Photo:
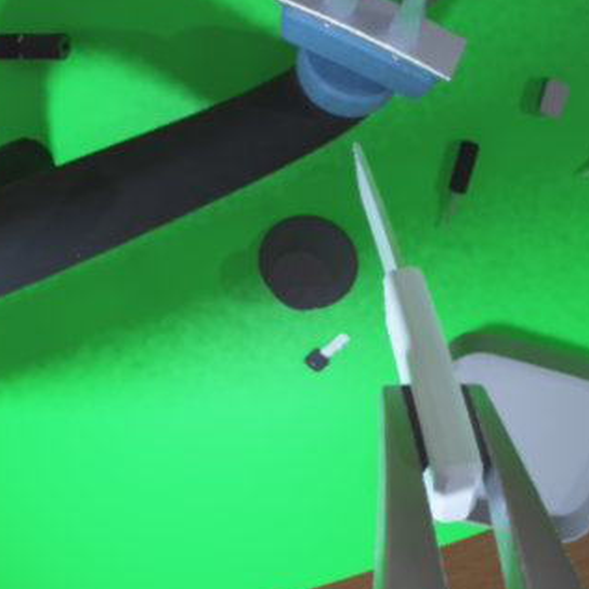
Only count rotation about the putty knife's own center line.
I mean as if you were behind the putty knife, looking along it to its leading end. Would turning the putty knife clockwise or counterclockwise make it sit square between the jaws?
clockwise
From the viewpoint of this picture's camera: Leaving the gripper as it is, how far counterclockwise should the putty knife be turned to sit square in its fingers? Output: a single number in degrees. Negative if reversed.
-14.7
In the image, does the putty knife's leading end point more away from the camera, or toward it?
away
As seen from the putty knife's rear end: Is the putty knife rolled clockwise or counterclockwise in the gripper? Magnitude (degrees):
counterclockwise, 14.7°
